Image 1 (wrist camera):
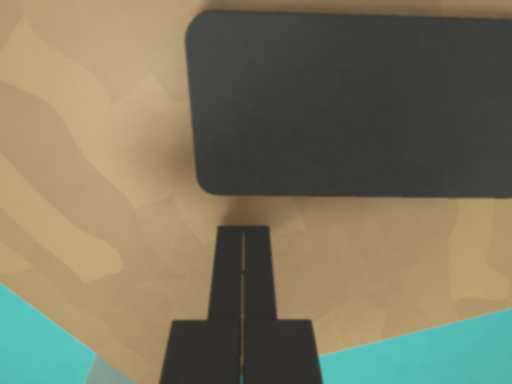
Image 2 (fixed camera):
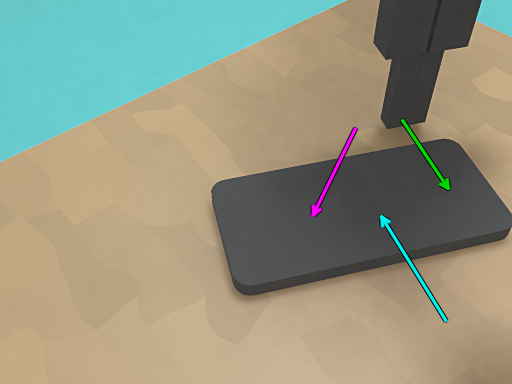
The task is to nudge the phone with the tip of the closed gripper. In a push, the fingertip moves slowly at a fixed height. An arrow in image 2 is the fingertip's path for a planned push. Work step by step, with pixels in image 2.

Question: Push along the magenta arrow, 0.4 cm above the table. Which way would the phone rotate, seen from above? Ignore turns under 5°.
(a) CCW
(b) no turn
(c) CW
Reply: Center of mass: [357, 209]
Path: [355, 128] to [313, 214]
Looking along the push, its line passes 1.9 cm right of the center of mass.
Pushing on the right turns it counterclockwise.
Answer: a
